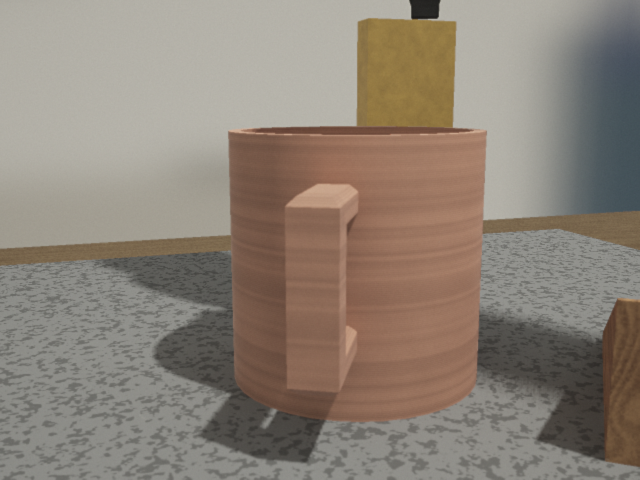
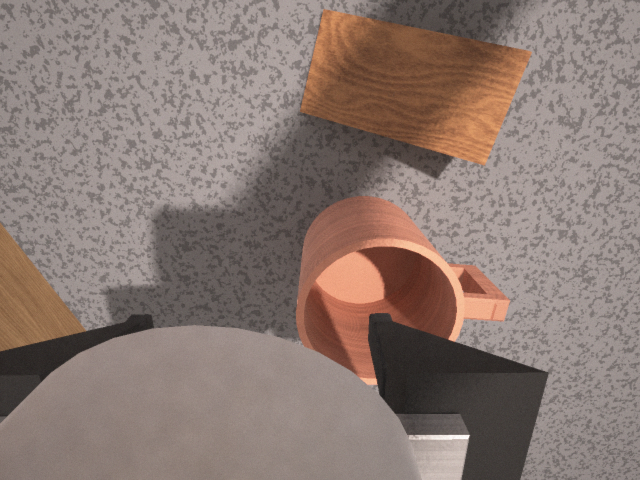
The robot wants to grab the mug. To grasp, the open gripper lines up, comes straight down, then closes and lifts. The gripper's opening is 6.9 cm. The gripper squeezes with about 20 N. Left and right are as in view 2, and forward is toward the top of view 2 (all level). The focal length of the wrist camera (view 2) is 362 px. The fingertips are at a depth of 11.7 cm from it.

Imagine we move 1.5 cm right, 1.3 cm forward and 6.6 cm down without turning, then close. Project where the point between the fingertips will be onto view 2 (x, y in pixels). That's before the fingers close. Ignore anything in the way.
(312, 226)

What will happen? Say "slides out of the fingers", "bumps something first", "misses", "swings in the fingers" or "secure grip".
bumps something first

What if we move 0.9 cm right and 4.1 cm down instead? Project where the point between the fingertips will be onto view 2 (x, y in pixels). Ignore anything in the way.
(296, 272)

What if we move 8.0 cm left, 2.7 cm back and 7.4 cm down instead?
(136, 291)

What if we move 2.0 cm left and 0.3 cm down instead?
(203, 322)

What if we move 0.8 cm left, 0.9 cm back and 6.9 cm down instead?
(266, 264)

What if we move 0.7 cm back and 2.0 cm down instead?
(270, 312)

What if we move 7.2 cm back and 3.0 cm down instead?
(279, 422)

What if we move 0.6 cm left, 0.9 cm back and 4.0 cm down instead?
(262, 292)

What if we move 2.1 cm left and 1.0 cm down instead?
(205, 311)
